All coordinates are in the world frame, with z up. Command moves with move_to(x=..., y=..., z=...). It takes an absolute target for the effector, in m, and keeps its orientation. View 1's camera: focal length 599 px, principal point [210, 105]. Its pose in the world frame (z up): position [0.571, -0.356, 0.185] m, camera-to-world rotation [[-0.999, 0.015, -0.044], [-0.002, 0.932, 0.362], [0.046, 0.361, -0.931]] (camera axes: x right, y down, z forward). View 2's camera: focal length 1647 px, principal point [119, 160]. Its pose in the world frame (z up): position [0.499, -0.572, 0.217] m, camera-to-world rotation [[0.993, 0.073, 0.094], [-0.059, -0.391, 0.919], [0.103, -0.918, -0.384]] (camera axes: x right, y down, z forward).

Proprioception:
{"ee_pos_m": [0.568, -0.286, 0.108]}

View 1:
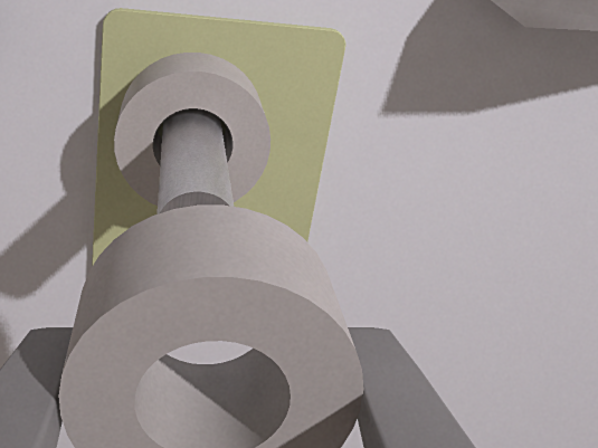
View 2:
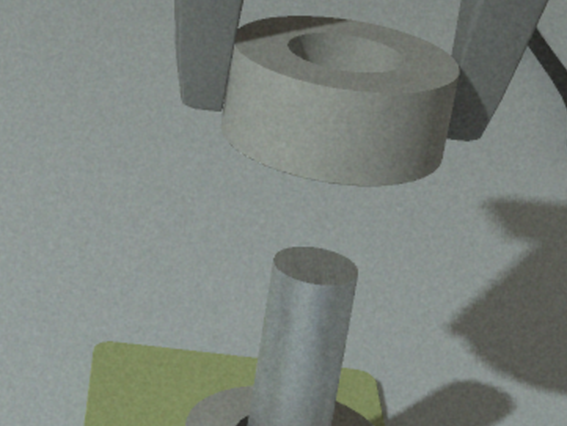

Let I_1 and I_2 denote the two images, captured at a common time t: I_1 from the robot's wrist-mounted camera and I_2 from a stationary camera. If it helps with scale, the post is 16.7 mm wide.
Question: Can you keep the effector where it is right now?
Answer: move_to(x=0.568, y=-0.286, z=0.108)
